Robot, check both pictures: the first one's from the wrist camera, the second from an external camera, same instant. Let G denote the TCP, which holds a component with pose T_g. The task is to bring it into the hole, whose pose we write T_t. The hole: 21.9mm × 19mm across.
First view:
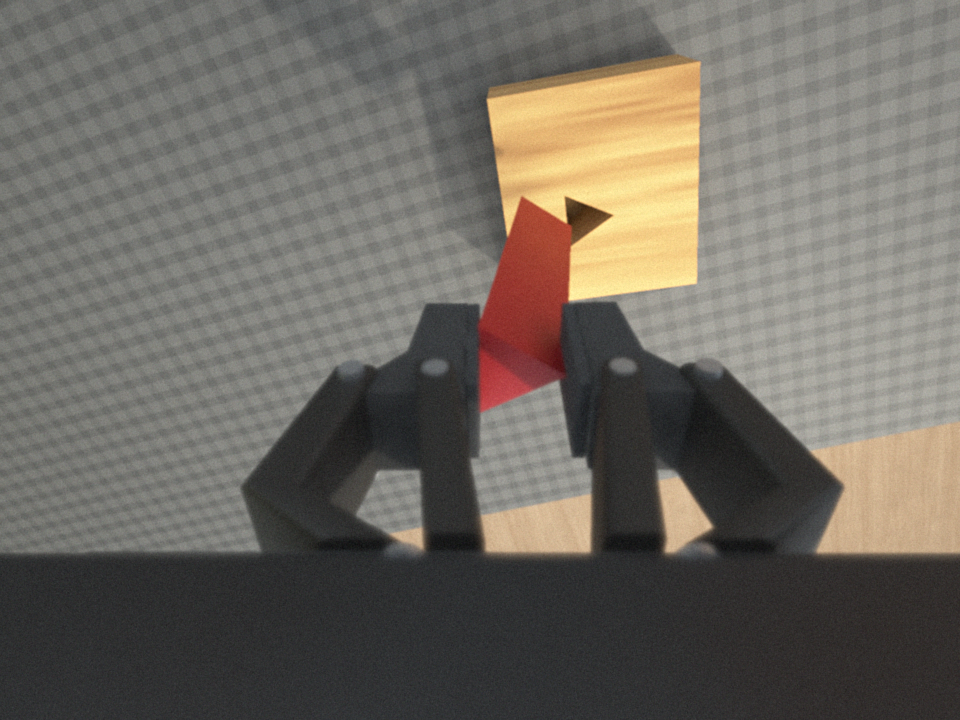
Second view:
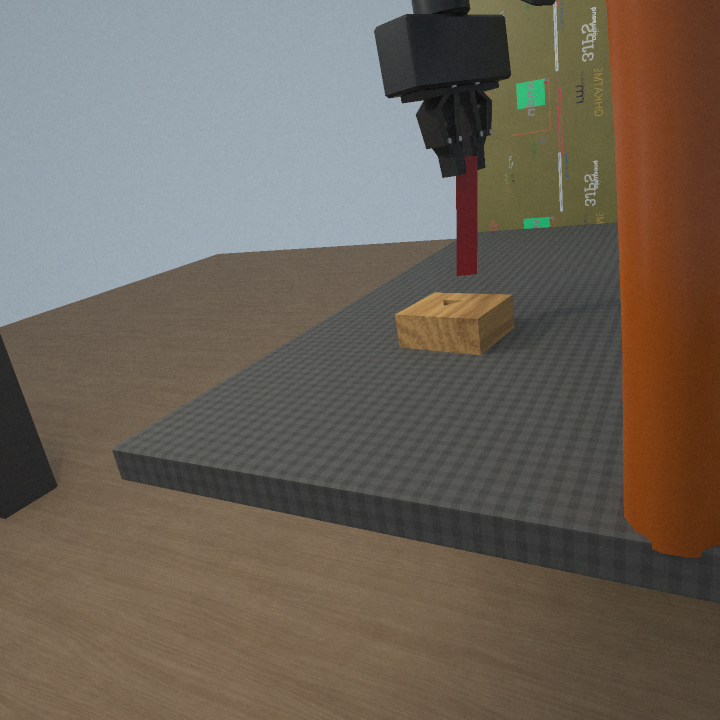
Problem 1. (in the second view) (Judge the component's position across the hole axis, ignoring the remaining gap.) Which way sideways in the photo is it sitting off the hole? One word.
right
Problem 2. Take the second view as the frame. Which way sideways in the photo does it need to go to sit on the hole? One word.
left
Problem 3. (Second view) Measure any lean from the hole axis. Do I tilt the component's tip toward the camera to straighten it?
No.
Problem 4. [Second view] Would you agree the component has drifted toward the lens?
No
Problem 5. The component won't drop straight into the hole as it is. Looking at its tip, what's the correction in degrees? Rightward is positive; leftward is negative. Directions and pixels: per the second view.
+5°
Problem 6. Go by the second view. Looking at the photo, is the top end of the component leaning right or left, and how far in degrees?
Right, 5°
